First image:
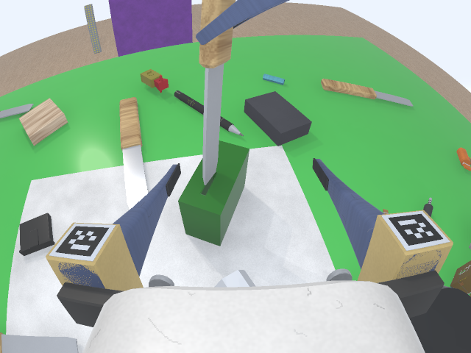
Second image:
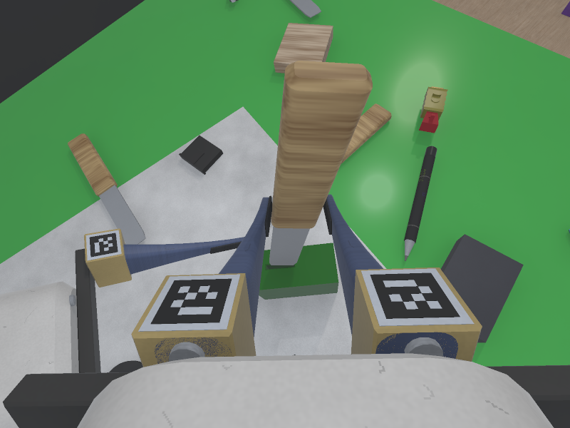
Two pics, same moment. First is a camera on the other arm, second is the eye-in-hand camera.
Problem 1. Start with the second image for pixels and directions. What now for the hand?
Swing the grasped knife's back end 12° left and 3° down in the image, pivoting on its lower end. Turn it 3° counterclockwise, as seen from its back end. Shift the grasped knife 1.8 mm left. Then push it straight in.
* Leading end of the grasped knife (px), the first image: (210, 178)
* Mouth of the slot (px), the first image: (209, 182)
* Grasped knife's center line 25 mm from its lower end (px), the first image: (211, 144)
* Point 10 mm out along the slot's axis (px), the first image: (208, 171)
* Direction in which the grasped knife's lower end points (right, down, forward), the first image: [-0.08, 0.78, 0.62]
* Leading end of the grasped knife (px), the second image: (282, 264)
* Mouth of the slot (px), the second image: (279, 265)
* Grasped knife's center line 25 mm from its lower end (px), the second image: (285, 252)
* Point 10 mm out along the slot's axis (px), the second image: (277, 262)
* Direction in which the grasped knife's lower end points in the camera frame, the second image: [-0.08, 0.44, 0.90]
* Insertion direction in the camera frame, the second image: [0.14, 0.38, 0.91]
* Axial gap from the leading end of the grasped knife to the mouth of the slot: 1.7 mm
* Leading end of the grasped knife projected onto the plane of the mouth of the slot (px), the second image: (282, 265)
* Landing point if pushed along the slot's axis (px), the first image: (210, 180)
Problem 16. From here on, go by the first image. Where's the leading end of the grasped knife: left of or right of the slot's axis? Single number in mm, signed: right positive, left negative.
0.7
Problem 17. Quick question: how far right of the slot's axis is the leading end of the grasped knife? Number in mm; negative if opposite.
0.7
